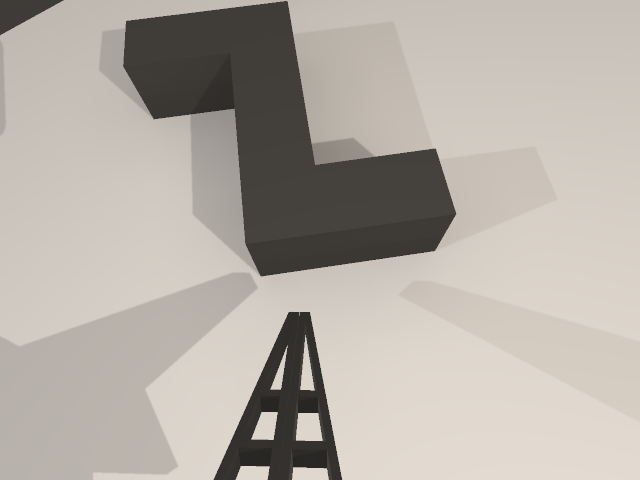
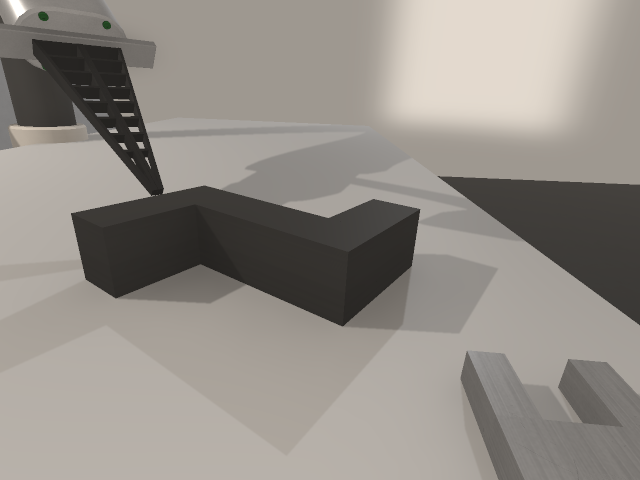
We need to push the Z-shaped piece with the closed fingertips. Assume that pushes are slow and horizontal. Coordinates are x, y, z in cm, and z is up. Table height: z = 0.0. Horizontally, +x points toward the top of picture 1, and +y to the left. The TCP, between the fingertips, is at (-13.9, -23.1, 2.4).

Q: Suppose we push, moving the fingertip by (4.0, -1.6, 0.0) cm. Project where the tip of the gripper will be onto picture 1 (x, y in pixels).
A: (351, 197)

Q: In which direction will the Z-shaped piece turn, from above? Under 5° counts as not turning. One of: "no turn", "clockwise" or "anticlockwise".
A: anticlockwise

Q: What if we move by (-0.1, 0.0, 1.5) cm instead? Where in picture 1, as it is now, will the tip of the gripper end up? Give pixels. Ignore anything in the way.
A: (295, 307)

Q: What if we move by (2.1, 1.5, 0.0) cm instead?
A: (252, 252)

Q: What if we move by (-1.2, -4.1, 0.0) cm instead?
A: (447, 361)

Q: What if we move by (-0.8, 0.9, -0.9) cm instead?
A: (270, 352)
